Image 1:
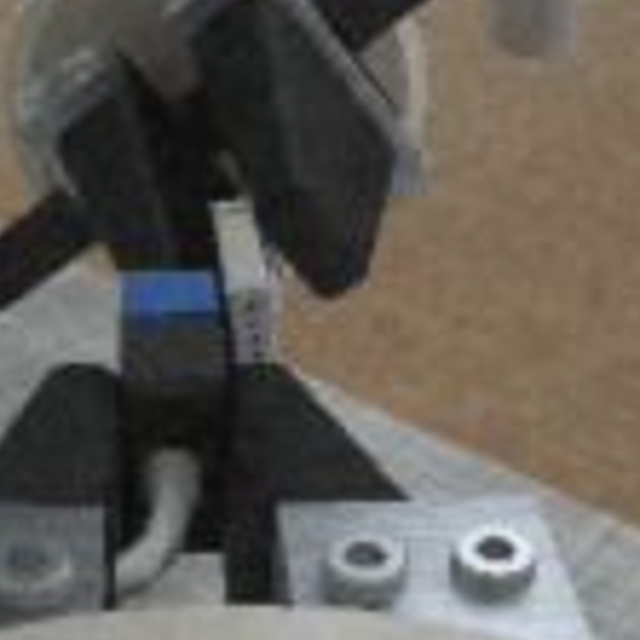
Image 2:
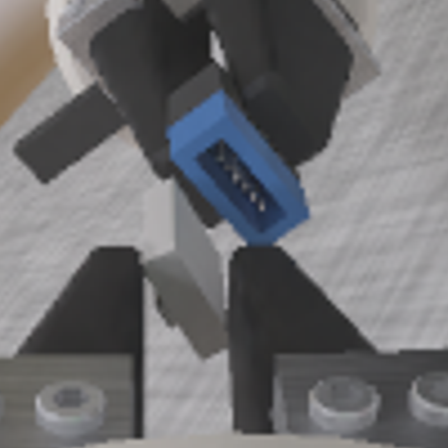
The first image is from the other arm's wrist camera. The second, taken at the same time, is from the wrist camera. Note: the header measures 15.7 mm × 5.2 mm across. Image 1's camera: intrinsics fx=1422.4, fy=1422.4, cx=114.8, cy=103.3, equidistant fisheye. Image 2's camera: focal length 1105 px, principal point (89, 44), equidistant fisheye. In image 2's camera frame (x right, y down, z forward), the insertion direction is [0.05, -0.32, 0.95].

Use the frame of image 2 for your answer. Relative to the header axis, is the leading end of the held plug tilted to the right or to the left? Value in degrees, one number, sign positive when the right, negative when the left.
0.0
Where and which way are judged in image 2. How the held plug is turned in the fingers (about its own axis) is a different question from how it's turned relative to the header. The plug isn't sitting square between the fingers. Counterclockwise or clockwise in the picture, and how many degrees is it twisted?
Counterclockwise, 28.5°
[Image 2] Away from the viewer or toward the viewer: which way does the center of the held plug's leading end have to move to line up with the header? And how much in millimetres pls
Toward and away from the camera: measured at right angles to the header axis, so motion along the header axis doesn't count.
4.7 mm toward
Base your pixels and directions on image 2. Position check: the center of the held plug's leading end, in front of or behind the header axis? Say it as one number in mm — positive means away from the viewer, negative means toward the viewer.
4.7
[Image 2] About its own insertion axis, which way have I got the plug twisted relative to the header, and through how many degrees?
Clockwise, through 9.7 degrees.
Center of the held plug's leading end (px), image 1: (256, 348)
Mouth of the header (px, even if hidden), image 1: (166, 354)
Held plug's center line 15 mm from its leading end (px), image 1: (246, 288)
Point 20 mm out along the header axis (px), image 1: (162, 275)
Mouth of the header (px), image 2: (241, 187)
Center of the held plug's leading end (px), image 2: (184, 223)
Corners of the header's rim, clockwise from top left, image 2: (193, 158), (222, 137), (288, 215), (259, 235)
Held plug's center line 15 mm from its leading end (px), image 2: (186, 277)
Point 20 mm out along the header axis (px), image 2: (253, 257)
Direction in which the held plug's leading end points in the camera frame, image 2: [0.05, -0.32, 0.95]
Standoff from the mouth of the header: 0.2 mm
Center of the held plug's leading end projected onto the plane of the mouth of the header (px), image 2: (184, 223)
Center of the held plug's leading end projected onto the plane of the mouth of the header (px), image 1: (256, 348)
